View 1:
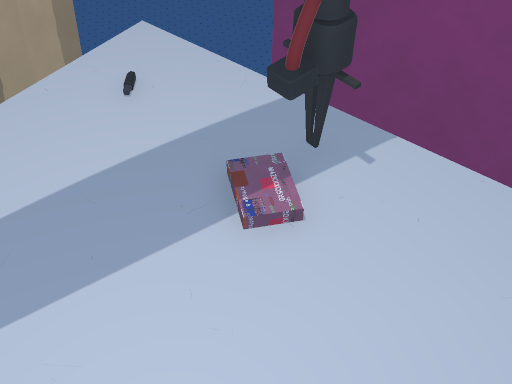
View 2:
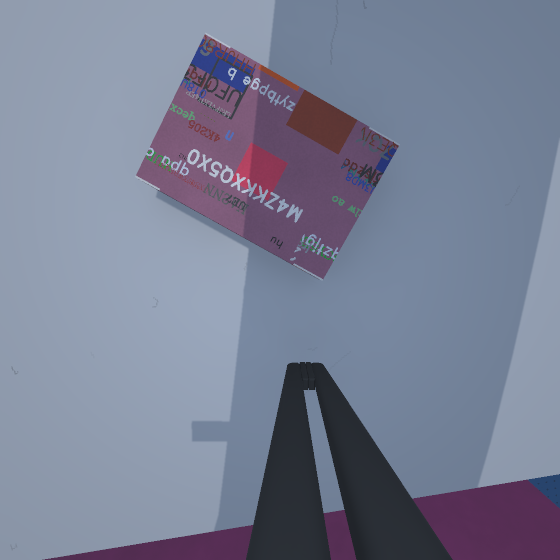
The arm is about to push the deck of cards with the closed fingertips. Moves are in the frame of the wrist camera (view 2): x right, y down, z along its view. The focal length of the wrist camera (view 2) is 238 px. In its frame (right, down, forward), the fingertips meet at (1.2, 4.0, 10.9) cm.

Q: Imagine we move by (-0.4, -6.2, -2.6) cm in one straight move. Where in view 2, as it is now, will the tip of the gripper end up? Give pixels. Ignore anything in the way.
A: (300, 216)

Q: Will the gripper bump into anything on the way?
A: No.
